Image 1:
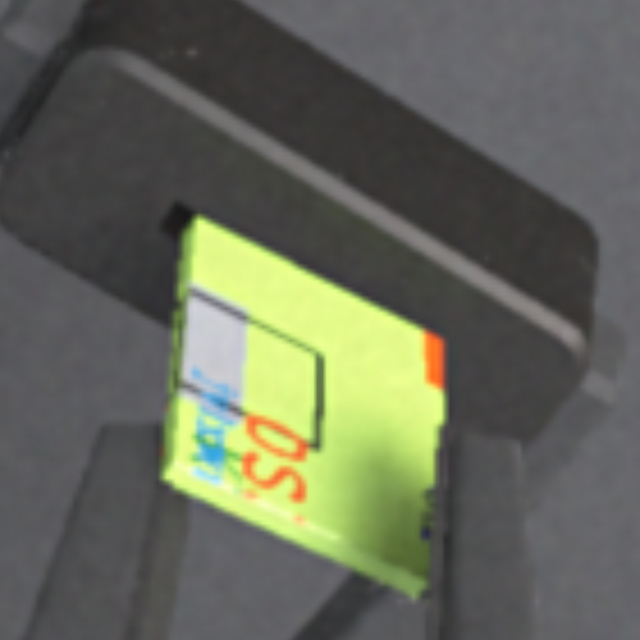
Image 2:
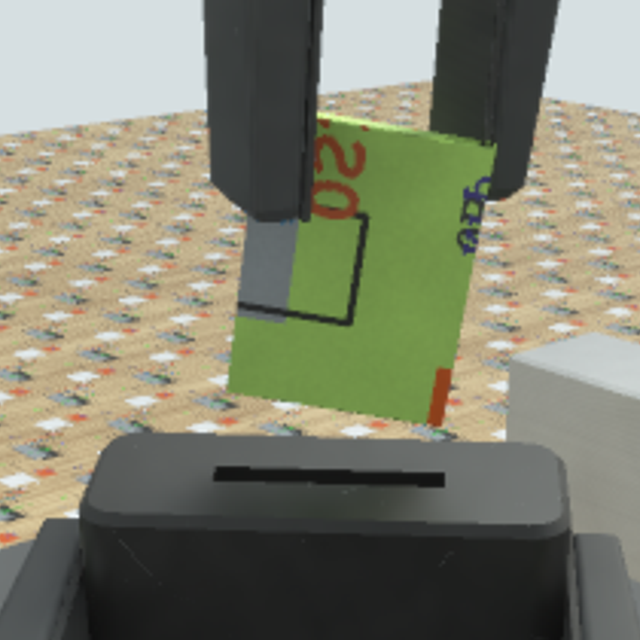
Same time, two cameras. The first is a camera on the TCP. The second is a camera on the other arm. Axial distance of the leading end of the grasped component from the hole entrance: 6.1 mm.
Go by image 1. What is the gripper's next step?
Swing the grasped component's back end 7.6° to the left and 3.4° toward the viewer, pivoting on its leading end. Move the grasped component 2 mm to the left and 5 mm away from the viewer. Then guide it straight in.
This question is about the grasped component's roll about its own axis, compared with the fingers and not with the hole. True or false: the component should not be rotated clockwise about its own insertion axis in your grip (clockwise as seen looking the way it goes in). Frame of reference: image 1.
True
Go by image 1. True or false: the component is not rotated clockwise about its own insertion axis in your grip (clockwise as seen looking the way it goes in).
False
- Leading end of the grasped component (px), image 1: (314, 287)
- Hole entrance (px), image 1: (291, 289)
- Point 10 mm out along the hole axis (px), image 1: (274, 349)
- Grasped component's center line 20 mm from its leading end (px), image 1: (310, 436)
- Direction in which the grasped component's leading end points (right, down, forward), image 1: [-0.03, -0.64, 0.77]
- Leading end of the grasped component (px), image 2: (335, 406)
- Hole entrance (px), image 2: (329, 476)
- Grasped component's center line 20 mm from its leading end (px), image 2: (361, 236)
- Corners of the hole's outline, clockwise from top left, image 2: (215, 466), (445, 472), (444, 487), (211, 480)
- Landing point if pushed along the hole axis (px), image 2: (335, 456)
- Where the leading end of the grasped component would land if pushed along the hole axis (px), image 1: (323, 251)
